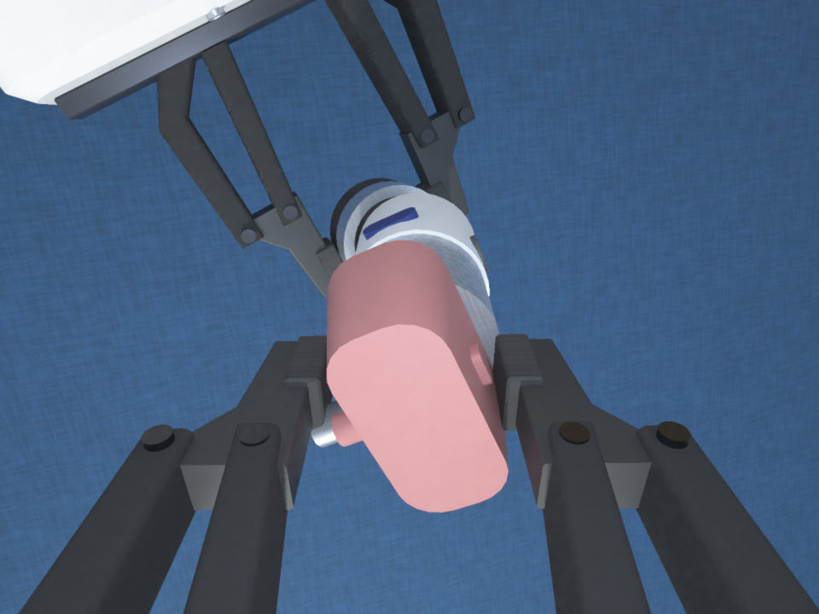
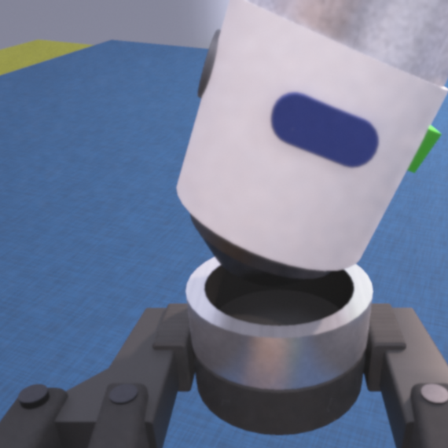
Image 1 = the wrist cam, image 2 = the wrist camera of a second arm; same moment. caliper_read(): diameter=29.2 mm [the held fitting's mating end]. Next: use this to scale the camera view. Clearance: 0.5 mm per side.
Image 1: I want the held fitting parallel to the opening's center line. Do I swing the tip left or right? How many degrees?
left, 19 degrees
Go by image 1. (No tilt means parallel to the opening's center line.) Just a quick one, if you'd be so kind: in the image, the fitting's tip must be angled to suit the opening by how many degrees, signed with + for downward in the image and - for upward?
+9°
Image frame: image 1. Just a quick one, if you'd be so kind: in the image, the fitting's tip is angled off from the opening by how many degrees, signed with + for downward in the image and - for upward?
-9°
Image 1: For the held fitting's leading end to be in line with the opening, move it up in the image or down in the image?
down
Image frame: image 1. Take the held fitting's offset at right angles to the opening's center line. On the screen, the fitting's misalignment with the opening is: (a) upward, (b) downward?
(a) upward
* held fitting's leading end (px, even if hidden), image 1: (416, 238)
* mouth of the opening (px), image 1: (398, 242)
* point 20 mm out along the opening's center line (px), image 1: (419, 256)
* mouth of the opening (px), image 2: (279, 283)
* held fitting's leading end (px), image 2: (253, 261)
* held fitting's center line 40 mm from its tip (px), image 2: (338, 50)
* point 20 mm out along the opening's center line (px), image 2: (279, 186)
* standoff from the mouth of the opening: 4.7 mm
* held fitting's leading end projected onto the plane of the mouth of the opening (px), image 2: (254, 282)
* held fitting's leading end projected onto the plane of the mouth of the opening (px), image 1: (411, 235)
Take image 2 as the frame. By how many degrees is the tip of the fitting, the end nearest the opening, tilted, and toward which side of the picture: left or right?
21° to the left
